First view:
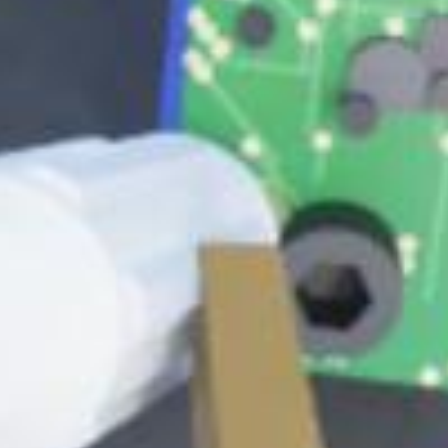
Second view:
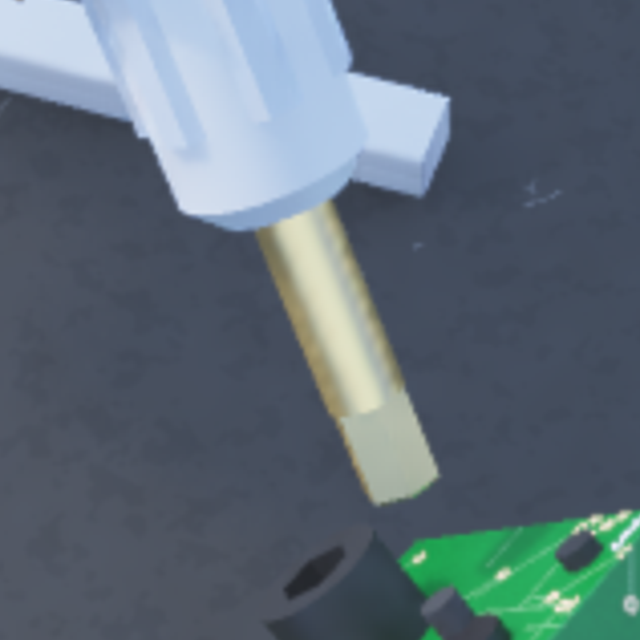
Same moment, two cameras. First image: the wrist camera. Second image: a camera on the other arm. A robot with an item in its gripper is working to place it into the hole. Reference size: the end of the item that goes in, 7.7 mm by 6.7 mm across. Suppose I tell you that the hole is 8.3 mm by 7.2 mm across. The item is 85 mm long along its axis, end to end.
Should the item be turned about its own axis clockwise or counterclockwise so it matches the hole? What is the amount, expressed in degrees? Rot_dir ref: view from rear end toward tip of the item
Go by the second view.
Clockwise, 3.9°

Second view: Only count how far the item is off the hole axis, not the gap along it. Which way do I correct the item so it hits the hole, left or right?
left

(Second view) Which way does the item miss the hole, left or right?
right

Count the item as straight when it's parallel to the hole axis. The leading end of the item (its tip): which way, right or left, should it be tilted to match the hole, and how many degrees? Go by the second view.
Right, 15.1°

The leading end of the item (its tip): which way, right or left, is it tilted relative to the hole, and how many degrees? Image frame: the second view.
Left, 15.1°

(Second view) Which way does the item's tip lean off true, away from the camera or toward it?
Away

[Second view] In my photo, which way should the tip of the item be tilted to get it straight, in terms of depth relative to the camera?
Toward the camera
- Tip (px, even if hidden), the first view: (253, 211)
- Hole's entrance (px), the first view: (333, 296)
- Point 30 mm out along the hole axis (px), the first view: (328, 414)
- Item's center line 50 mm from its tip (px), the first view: (116, 265)
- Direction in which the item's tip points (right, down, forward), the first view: [0.30, -0.09, 0.95]
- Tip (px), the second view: (403, 487)
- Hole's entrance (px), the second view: (314, 572)
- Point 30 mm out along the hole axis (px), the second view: (120, 335)
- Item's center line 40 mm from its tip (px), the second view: (248, 105)
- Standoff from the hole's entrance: 2.2 mm
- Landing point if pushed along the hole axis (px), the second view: (417, 504)
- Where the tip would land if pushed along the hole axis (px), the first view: (254, 204)
